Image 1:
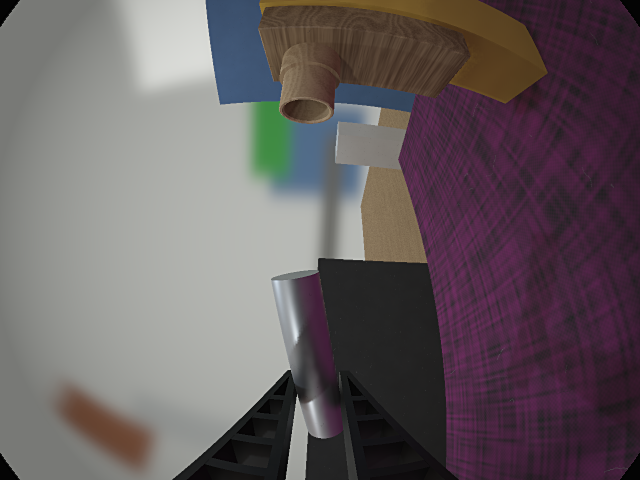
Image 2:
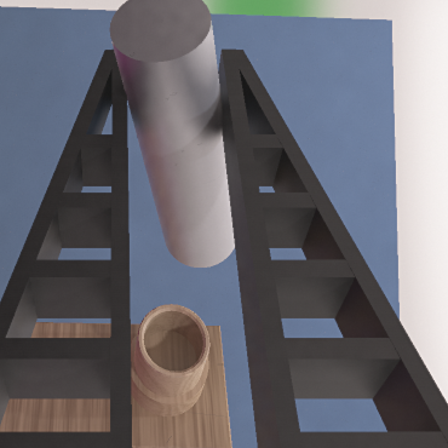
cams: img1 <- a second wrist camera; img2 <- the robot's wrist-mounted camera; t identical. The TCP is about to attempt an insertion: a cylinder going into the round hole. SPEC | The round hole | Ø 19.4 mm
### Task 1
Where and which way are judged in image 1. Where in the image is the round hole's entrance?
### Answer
(306, 112)
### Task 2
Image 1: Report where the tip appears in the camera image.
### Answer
(294, 275)
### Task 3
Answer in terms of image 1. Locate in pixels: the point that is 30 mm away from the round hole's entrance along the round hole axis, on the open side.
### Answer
(300, 177)
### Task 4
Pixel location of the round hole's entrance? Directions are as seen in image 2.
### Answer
(173, 339)
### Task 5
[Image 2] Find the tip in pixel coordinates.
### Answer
(200, 232)
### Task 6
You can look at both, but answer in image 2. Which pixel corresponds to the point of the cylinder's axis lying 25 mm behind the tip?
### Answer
(190, 180)
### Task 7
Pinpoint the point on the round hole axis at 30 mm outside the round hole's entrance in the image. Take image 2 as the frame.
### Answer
(184, 298)
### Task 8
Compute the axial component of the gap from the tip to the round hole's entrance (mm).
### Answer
68 mm
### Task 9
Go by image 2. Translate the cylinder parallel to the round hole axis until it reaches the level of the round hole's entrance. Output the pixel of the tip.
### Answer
(173, 339)
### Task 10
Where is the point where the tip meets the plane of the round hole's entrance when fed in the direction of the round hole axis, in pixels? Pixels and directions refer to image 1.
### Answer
(306, 112)
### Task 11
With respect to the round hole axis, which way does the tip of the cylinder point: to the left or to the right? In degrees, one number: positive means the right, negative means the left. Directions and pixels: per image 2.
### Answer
12.3
